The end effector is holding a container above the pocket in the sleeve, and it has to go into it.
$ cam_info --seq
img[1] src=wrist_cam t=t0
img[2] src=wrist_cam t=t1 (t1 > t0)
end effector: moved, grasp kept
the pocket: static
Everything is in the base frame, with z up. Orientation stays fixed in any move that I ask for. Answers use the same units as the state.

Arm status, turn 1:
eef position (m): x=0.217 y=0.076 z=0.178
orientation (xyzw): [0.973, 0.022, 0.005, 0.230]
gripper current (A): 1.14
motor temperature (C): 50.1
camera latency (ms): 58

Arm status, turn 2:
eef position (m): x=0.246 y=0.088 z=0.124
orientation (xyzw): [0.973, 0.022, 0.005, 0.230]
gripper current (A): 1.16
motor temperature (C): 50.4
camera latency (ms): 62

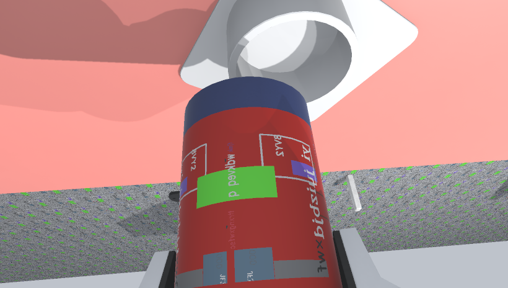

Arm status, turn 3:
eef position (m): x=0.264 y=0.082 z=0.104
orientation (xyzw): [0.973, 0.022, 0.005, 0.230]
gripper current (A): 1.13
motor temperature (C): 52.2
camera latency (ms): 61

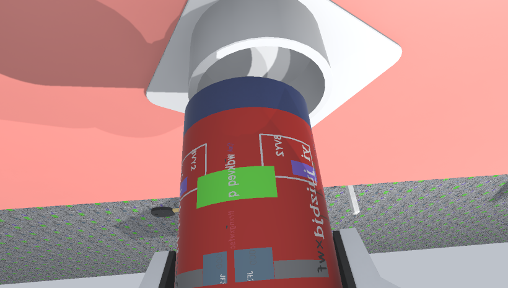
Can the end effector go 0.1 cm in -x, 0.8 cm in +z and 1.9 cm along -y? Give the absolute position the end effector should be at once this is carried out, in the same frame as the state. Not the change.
x=0.263 y=0.063 z=0.112

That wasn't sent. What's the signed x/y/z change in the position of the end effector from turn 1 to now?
x=0.047 y=0.006 z=-0.074
